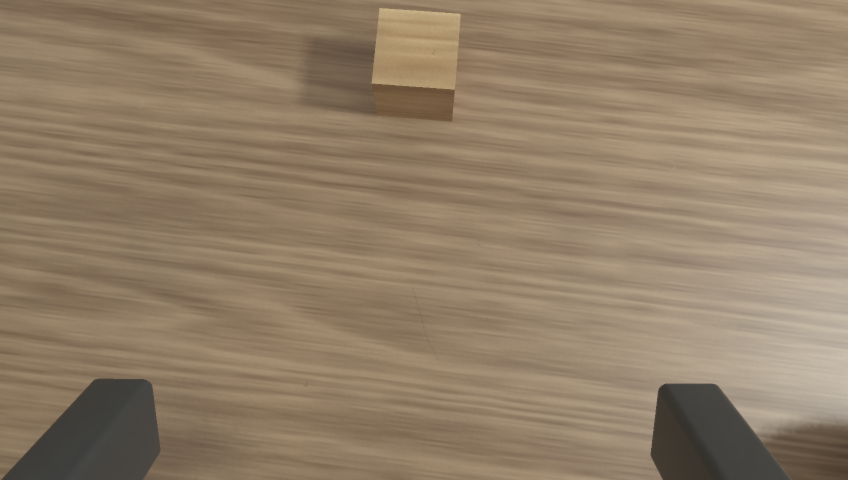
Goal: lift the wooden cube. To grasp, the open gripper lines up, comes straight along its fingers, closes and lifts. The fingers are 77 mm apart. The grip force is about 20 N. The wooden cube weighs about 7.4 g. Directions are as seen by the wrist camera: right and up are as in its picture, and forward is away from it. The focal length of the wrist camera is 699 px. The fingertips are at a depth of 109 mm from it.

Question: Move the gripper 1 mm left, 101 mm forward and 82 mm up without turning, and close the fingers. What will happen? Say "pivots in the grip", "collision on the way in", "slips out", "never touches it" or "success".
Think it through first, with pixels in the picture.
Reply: Open fingertips: [281, 59] and [538, 60]
Their height above the table: 9 mm
Way in: clear.
The fingers overlap it by 20 mm from their tips.
Width at the pads: 23 mm
Once gripped, the pads press on it head-on.
Weight: about 7.4 g
Center of mass: [417, 67]
The pads can hold that.
Answer: success
